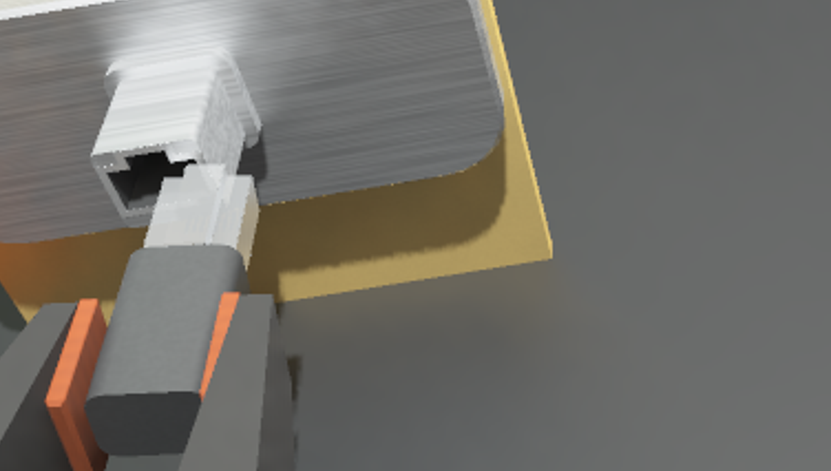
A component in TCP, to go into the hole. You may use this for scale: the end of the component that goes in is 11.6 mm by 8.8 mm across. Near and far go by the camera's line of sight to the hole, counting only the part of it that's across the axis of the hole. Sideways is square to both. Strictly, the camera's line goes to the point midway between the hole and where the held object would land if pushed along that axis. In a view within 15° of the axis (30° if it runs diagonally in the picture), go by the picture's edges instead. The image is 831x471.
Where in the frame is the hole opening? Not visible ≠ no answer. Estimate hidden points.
(160, 184)
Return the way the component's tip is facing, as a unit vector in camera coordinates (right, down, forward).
[-0.08, -0.61, 0.79]
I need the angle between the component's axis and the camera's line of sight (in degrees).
44°
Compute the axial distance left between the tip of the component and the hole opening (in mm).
1.7 mm
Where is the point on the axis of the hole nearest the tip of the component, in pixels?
(157, 193)
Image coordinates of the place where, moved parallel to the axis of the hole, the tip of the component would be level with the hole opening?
(214, 185)
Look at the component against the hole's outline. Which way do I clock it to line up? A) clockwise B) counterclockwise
B
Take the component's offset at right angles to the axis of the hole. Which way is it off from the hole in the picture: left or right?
Right
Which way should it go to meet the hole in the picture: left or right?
Left
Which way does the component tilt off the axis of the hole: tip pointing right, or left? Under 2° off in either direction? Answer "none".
none
